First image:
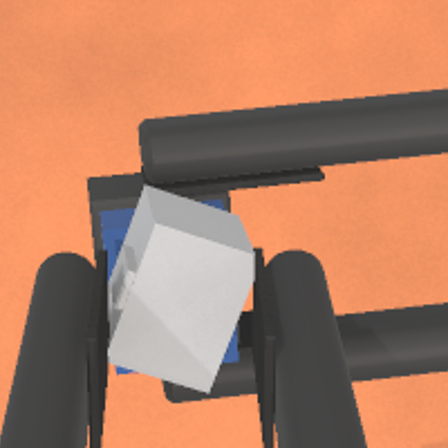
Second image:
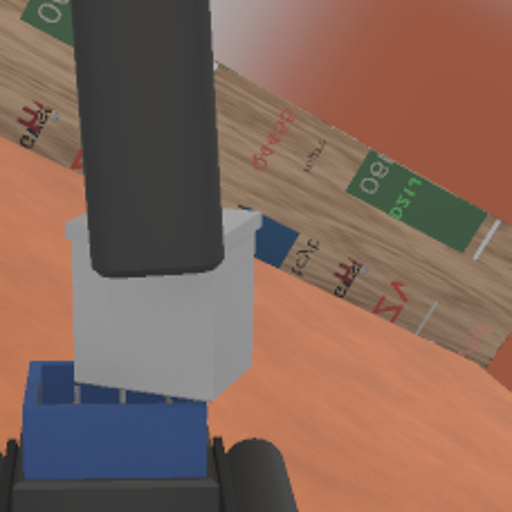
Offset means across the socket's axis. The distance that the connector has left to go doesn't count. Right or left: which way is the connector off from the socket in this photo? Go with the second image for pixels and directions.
It's off to the right.

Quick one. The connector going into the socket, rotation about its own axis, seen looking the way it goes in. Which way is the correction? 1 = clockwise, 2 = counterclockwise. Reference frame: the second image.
2

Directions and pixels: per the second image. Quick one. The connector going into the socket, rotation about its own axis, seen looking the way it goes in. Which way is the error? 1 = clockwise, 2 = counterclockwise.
1

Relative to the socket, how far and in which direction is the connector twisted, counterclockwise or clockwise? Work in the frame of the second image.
It's twisted 25° clockwise.

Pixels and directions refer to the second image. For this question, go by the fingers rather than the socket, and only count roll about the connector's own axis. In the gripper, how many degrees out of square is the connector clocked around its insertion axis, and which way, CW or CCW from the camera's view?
21° CW
